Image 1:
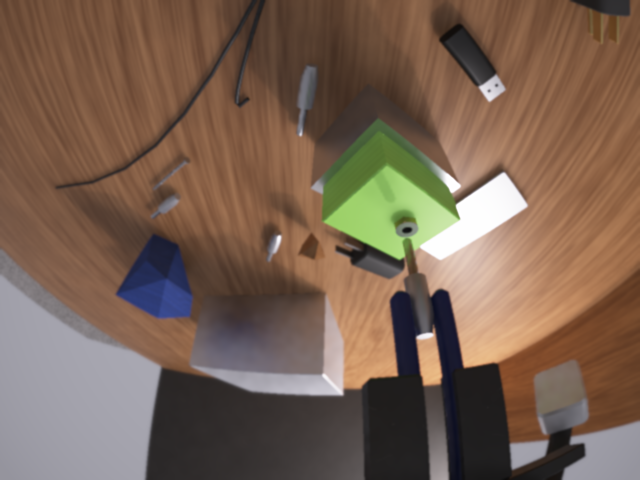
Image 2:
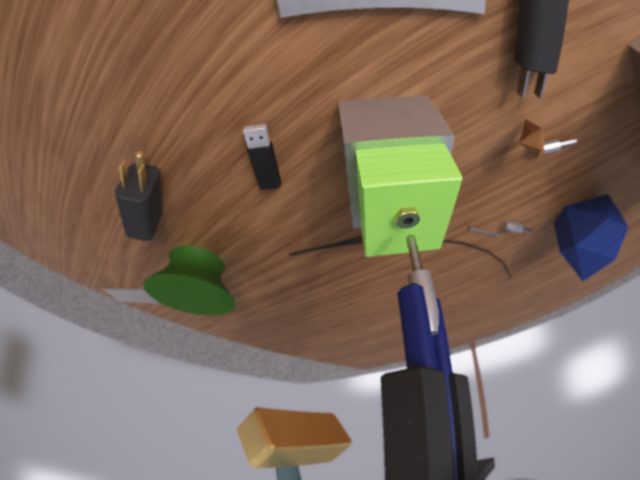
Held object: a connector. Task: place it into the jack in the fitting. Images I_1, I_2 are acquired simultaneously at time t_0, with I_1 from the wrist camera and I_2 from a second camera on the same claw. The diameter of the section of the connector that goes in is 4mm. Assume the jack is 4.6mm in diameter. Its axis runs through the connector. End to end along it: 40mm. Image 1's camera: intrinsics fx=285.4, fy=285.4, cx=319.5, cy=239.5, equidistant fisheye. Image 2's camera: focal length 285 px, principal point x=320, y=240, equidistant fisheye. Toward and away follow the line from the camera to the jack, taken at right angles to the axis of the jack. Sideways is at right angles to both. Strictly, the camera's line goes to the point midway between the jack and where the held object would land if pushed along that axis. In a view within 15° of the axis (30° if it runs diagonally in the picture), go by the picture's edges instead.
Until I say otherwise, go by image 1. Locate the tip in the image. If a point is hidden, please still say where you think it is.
x=406, y=239
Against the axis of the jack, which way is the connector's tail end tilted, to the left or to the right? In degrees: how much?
right, 2°
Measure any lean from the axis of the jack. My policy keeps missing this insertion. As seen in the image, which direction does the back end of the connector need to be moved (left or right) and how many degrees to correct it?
Left, 2 degrees
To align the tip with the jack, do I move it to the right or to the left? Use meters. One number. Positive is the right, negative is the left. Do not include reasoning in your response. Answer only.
0.001
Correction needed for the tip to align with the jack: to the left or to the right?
right
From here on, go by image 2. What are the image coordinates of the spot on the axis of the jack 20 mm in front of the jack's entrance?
x=418, y=263
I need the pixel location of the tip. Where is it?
x=410, y=236
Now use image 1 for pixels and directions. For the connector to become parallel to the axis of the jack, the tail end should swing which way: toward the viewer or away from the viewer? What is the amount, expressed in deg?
toward, 1°
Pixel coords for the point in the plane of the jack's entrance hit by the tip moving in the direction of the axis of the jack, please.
x=404, y=227
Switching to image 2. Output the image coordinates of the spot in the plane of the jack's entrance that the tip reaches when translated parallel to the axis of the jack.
x=407, y=224
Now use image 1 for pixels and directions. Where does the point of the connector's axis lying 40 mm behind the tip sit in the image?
x=424, y=335
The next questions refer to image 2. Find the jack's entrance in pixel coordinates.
x=408, y=221
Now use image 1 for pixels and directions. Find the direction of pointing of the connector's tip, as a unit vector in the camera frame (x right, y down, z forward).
[0.00, -0.80, 0.60]
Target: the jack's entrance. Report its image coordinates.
x=407, y=230
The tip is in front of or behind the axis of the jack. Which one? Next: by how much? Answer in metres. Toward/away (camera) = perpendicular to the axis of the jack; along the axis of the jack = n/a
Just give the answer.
in front, 0.002 m
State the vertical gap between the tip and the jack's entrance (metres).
0.006 m
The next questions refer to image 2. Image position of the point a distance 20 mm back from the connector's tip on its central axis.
x=419, y=280
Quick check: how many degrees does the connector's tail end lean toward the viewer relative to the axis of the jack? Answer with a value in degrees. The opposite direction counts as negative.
2
